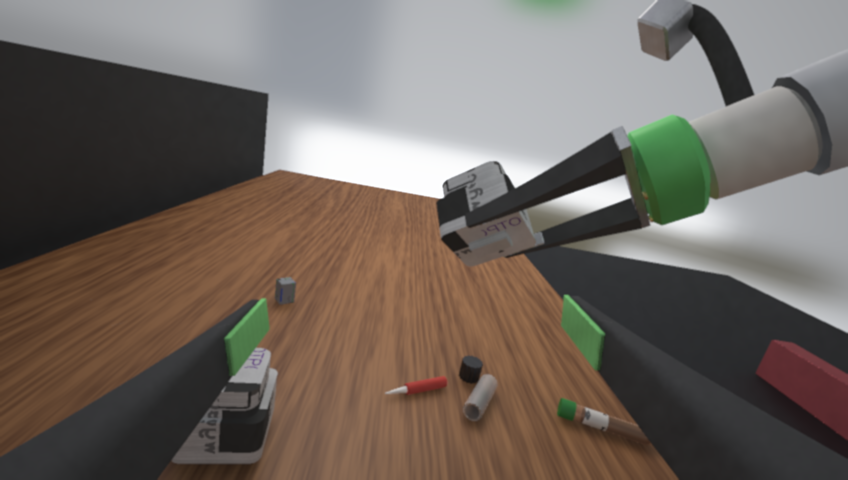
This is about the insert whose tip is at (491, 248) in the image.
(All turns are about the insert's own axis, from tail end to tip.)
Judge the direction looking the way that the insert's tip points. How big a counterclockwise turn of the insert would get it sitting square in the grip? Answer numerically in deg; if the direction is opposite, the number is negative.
-5
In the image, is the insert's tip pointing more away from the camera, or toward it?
Toward
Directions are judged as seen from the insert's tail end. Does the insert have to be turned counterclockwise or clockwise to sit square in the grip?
Clockwise
